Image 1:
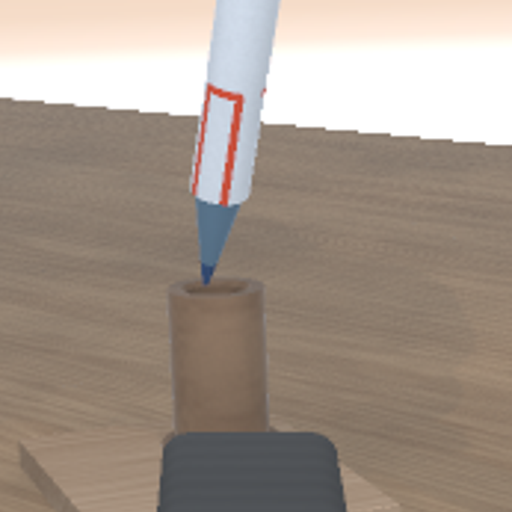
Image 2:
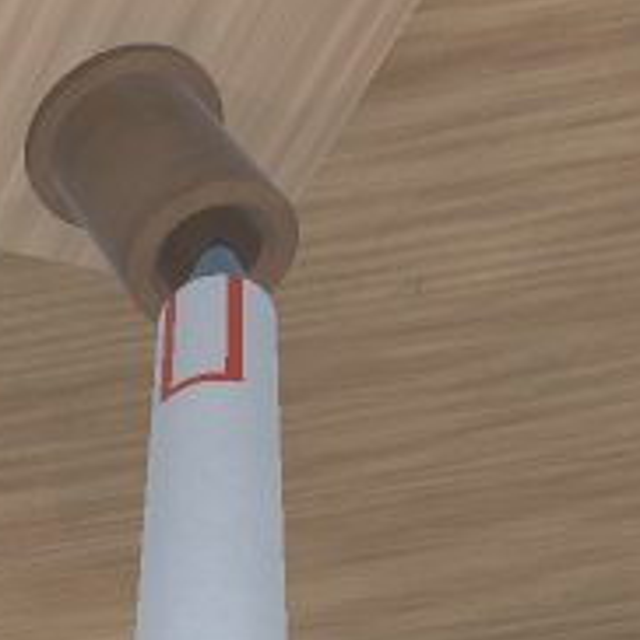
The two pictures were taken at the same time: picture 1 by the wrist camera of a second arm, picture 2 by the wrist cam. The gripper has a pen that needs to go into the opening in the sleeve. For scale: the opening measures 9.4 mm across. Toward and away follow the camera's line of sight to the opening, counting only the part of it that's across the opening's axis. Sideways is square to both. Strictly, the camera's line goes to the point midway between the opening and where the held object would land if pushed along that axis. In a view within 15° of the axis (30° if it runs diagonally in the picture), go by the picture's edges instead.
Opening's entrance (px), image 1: (215, 287)
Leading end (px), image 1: (205, 284)
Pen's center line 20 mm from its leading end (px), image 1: (223, 166)
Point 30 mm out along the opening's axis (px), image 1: (206, 89)
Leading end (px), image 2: (218, 241)
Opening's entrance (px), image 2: (212, 257)
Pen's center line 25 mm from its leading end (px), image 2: (215, 375)
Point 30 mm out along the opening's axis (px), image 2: (353, 441)
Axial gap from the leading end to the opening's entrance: 1 mm
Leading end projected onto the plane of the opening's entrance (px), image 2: (214, 237)
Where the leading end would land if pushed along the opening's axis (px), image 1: (205, 289)
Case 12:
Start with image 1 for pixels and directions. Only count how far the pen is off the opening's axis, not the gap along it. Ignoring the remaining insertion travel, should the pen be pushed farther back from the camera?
Yes.
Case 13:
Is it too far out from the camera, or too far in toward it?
Too far in toward the camera, 1 mm.
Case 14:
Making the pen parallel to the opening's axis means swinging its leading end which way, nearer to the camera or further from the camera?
Nearer
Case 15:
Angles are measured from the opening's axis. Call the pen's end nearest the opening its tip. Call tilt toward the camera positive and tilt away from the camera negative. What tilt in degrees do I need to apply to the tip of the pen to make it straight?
+19°
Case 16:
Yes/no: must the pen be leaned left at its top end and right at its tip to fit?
yes
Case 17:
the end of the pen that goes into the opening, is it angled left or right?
left
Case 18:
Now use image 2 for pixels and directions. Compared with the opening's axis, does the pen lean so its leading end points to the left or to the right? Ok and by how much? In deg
14° right
